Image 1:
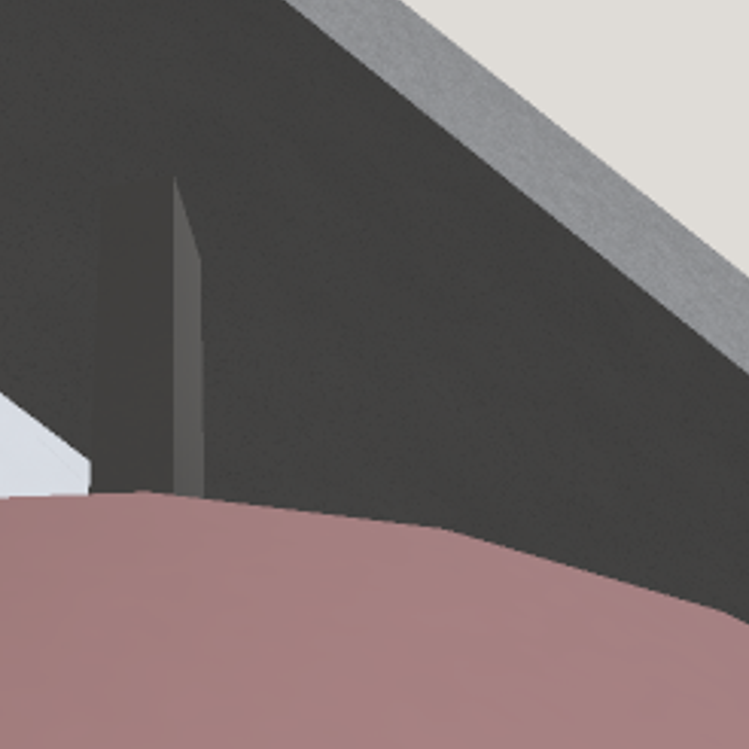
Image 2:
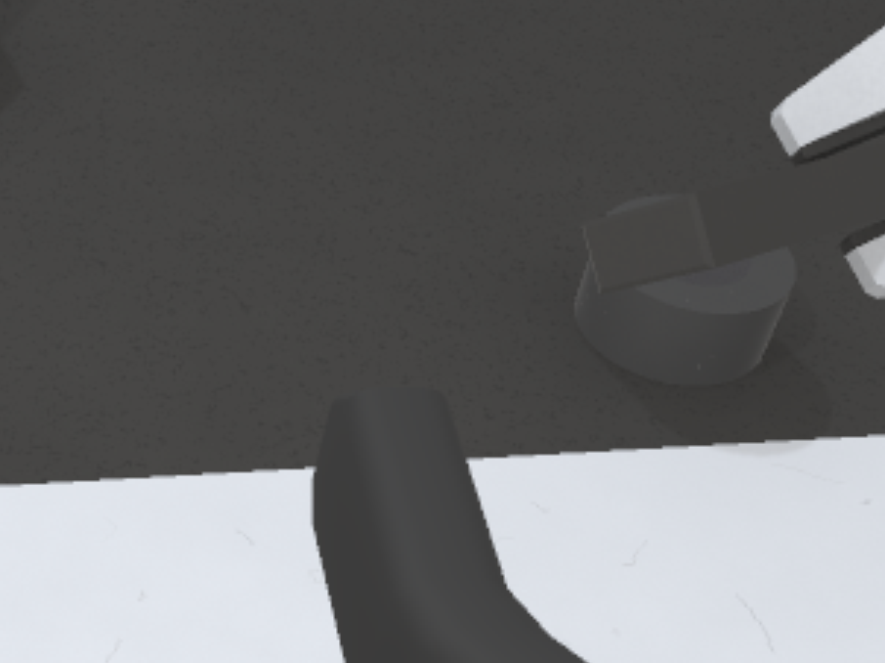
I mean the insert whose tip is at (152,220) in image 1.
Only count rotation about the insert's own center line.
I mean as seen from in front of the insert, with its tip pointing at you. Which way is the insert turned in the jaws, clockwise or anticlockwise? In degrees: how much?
Clockwise, 15 deg
